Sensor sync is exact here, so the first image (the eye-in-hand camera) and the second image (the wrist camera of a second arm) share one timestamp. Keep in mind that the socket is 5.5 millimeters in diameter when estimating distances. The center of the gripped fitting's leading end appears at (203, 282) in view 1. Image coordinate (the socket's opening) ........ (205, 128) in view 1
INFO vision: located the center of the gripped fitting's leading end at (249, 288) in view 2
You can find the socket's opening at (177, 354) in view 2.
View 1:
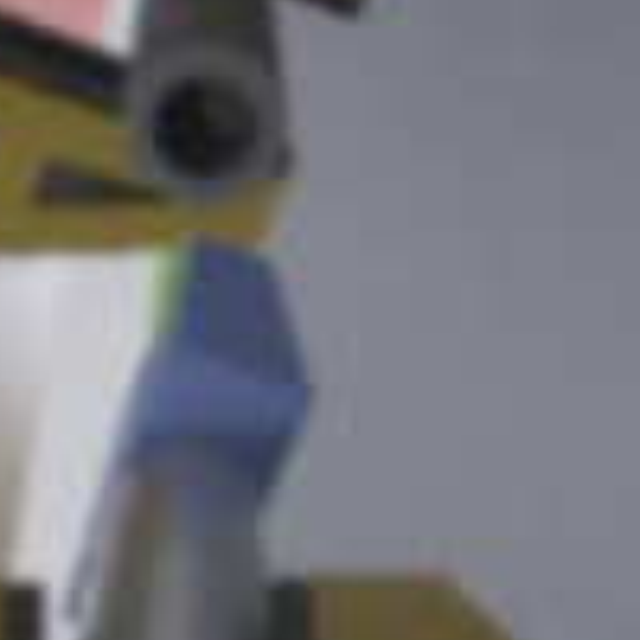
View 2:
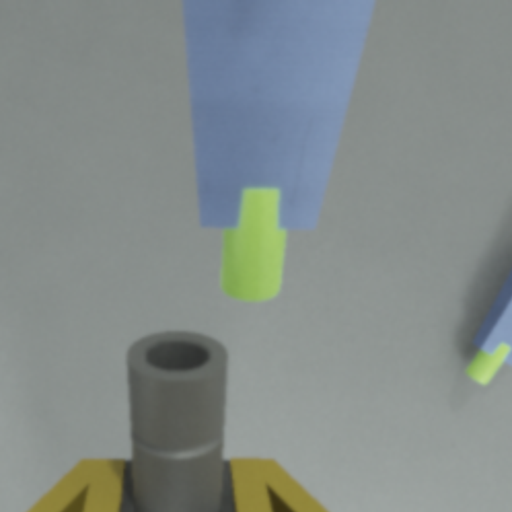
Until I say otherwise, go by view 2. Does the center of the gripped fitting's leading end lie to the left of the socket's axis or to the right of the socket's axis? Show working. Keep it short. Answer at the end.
Tip at (249, 288), socket at (177, 354)
Gap along the axis ≈ 5.0 mm
Pushed straight in, it lands at (246, 341)
Its miss has a component of 68.7 px right
Scale that way ≈ 11.31 px/mm
Offset = 68.7 / 11.31 = 6.1 mm
=> right

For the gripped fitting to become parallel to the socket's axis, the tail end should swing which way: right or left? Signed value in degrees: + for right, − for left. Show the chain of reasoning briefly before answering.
Tip at (249, 288)
10 mm back along its center line: (260, 164)
If it were straight, that would be at (258, 163)
The difference has a component of 1.9 px right
At about 13.15 px/mm, that's 1.9 / 13.15 = 0.1 mm
Its tail end leans asin(0.1 / 10) = 1° that way, so its tip points left
=> -1

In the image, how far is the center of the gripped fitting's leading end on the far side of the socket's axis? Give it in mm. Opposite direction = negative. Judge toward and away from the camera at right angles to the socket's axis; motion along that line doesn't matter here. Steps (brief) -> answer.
View 2: tip at (249, 288), socket at (177, 354)
View 1: tip at (203, 282), socket at (205, 128)
Let g be the gap along the axis, d the offset away from view 2's camera, and s the offset to the right in view 2
s ≈ 6.1 mm
In view 2 it looks 5.5 mm out along the axis: 0.88 g + 0.48 d - 0.03 s = 5.5
In view 1 it looks -0.1 mm across the axis (right is positive): 0.91 d - 0.42 s = -0.1
Solving: g = 5.0 mm, d = 2.7 mm
=> 2.7
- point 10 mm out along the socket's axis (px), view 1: (205, 188)
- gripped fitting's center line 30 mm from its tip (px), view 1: (181, 548)
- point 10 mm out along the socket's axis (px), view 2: (176, 240)
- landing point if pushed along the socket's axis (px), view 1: (203, 249)

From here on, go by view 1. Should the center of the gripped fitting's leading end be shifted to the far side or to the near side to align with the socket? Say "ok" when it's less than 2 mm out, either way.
near side

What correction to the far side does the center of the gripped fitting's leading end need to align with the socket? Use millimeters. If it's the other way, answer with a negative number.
-6.7
